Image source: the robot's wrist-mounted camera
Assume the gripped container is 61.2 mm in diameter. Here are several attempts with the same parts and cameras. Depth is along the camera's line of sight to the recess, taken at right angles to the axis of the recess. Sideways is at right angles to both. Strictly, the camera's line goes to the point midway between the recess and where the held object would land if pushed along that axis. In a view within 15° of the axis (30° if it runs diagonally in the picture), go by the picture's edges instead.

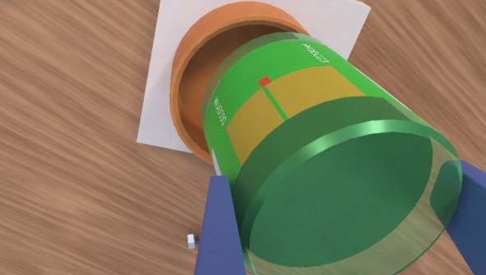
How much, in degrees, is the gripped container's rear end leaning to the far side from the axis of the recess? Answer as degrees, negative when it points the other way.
3

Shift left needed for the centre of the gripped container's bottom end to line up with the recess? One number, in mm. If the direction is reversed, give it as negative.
8.0

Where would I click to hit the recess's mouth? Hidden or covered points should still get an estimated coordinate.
x=251, y=103

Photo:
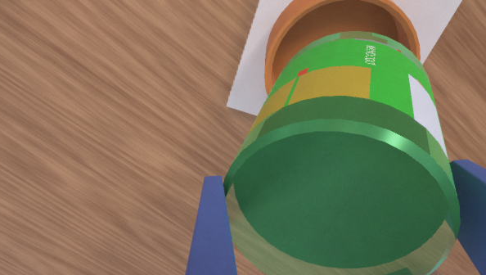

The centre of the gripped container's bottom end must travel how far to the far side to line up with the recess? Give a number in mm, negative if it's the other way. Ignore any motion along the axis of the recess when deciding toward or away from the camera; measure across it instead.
-2.4

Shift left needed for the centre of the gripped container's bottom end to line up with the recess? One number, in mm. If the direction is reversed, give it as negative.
-1.7

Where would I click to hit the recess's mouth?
x=339, y=74

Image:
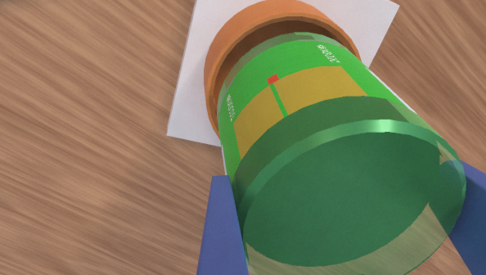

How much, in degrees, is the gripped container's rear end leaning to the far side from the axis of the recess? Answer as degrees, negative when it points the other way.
0

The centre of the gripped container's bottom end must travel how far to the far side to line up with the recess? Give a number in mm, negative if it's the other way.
0.0

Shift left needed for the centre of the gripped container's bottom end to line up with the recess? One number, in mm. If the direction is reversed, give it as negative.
0.0

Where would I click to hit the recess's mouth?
x=284, y=97

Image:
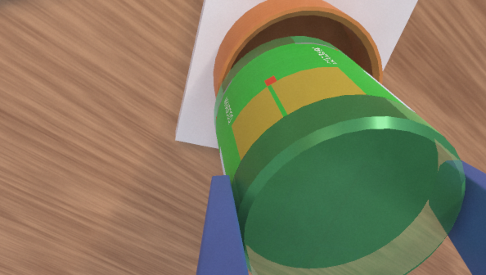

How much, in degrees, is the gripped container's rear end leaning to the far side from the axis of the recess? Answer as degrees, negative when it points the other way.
1

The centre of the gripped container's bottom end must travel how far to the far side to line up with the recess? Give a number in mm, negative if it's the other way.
-1.3

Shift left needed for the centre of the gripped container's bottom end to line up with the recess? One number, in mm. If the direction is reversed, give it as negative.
-7.5

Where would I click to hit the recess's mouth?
x=299, y=96

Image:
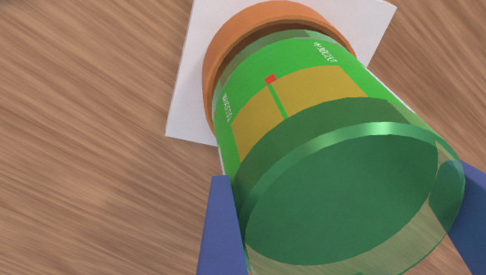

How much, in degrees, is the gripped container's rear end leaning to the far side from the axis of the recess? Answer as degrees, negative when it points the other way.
1

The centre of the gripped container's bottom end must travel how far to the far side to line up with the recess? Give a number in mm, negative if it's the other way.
2.7

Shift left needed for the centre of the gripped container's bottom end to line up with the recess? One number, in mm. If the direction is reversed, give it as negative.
0.0

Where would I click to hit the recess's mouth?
x=282, y=99

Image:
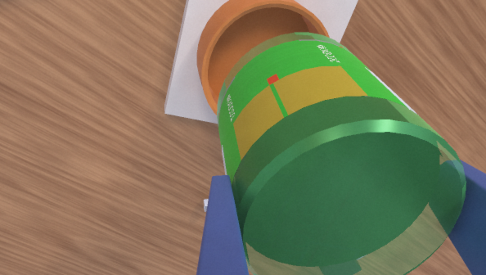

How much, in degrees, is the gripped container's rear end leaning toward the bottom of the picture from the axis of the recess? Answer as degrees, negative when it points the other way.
0

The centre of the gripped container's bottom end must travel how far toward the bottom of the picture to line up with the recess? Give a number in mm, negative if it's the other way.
2.7

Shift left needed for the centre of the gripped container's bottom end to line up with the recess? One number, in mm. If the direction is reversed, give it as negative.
-2.7

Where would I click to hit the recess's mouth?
x=268, y=73

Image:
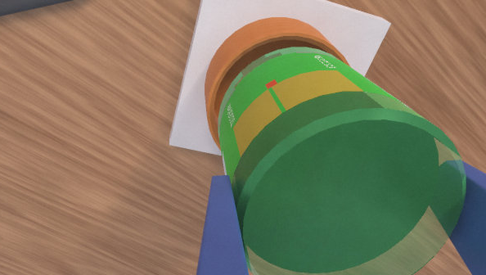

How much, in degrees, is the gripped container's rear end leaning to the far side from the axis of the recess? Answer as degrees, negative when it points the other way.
-5

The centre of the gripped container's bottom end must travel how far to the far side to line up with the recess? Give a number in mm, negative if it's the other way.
2.5

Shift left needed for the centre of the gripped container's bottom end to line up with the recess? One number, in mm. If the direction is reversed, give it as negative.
1.1

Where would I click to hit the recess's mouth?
x=281, y=110

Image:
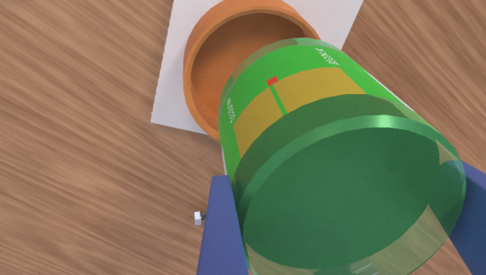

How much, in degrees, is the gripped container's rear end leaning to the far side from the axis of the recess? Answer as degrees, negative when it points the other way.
-2

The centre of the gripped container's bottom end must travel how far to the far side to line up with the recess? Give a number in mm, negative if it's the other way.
-5.5

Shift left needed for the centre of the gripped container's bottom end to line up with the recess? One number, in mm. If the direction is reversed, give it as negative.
8.5

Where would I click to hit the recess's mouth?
x=256, y=84
